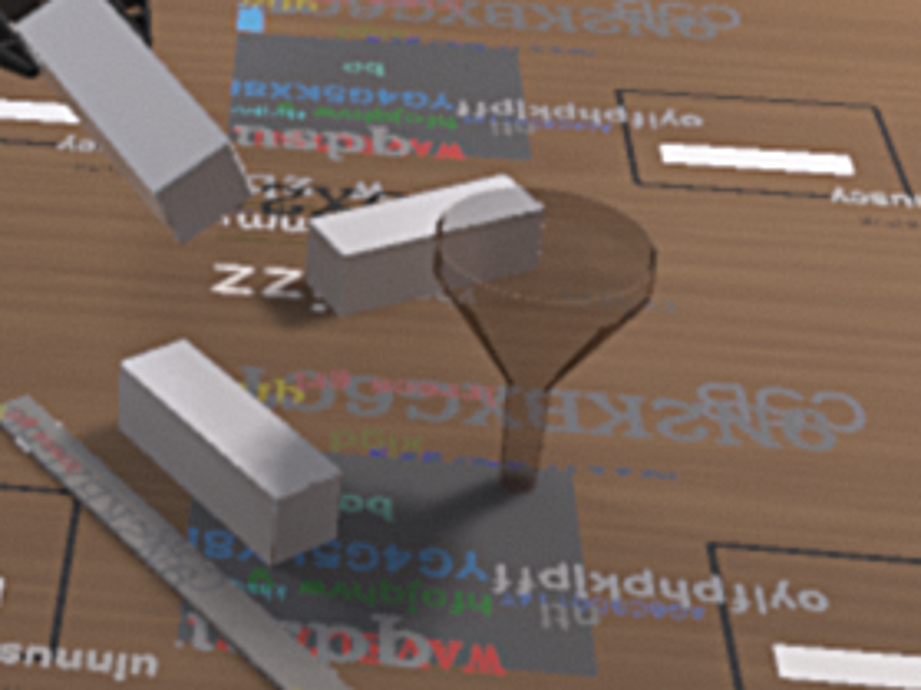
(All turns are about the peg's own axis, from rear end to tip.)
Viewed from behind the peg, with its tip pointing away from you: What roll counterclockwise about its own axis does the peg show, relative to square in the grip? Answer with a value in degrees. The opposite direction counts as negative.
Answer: -28
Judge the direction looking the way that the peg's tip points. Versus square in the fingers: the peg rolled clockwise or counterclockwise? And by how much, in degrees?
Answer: clockwise, 28 deg
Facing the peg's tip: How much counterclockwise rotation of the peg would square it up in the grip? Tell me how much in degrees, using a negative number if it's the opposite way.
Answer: -28
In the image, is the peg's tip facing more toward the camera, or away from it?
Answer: toward
